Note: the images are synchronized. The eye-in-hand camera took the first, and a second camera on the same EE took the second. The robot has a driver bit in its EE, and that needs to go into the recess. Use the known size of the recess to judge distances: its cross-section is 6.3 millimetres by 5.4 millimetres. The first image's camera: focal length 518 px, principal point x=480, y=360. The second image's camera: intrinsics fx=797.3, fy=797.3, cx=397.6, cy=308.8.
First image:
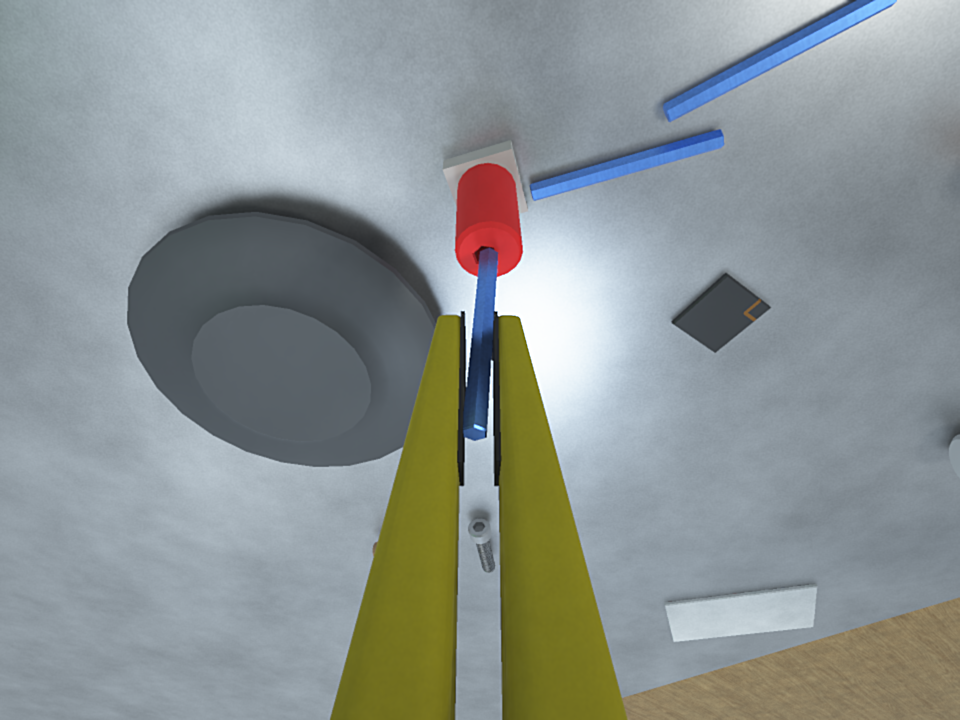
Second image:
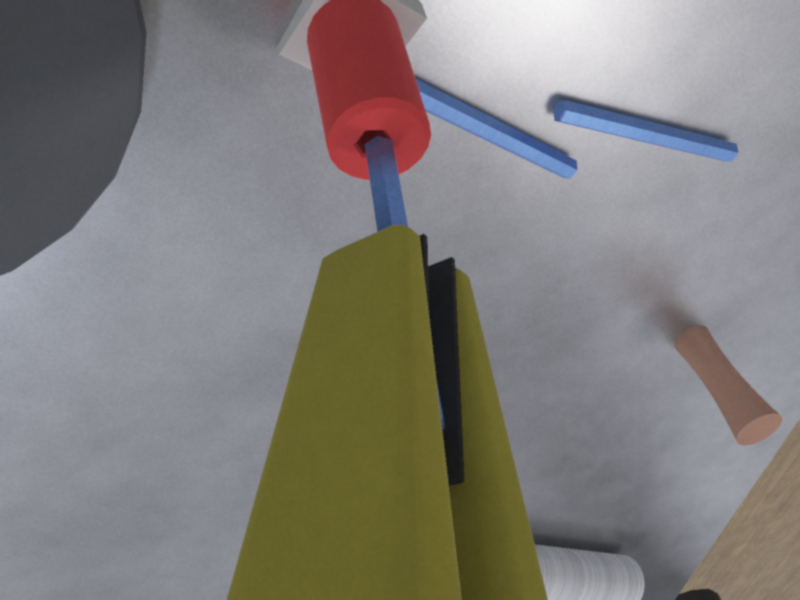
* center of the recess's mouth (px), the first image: x=484, y=255
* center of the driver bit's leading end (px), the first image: x=489, y=255
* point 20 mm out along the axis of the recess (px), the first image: x=486, y=301
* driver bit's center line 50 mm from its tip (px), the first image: x=477, y=394
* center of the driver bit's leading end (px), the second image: x=379, y=147
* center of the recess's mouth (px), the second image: x=373, y=143
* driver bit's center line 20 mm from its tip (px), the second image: x=391, y=222
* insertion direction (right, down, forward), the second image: [-0.18, -0.78, 0.60]
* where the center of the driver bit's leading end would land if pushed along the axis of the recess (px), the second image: x=379, y=146
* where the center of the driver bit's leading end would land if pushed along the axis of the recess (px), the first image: x=489, y=254

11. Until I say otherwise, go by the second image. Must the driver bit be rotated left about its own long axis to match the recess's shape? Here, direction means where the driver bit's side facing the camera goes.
yes

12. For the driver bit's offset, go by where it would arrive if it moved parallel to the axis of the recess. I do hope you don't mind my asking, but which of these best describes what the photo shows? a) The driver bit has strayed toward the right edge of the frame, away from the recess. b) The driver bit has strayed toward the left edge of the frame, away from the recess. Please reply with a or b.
a

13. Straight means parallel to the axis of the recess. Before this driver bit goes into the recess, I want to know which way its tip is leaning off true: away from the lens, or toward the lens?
Away from the lens

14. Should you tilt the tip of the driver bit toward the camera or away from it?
toward

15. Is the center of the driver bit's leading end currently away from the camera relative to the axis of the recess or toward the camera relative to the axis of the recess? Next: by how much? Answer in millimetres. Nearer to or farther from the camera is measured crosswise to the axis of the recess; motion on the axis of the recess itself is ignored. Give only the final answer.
away, 0.9 mm

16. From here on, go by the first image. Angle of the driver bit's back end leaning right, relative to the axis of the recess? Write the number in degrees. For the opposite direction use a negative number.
-4
